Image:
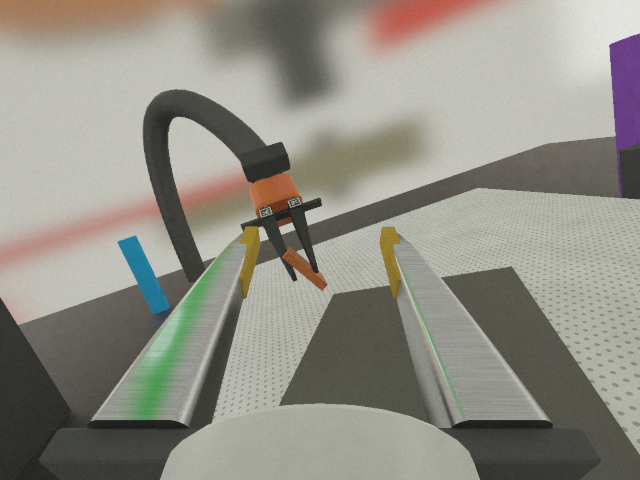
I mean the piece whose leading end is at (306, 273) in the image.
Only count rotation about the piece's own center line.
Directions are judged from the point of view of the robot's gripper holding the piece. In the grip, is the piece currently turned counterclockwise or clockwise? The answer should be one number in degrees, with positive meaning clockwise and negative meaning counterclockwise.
+30
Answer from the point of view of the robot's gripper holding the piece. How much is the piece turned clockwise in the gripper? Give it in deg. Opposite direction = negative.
+30
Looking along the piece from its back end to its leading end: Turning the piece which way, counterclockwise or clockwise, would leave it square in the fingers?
Counterclockwise
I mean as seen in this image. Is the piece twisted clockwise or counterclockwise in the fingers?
Counterclockwise
